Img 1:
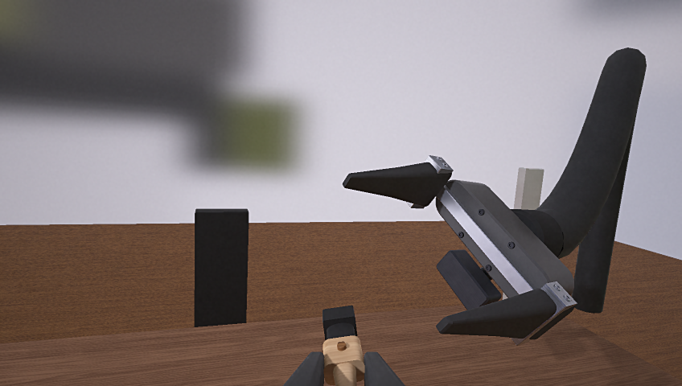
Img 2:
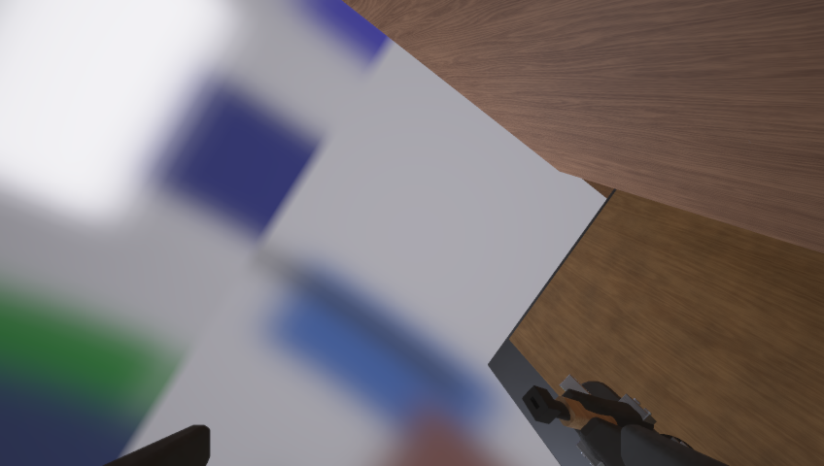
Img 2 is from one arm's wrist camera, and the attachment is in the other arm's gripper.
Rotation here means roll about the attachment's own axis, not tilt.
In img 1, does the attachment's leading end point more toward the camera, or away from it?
Away
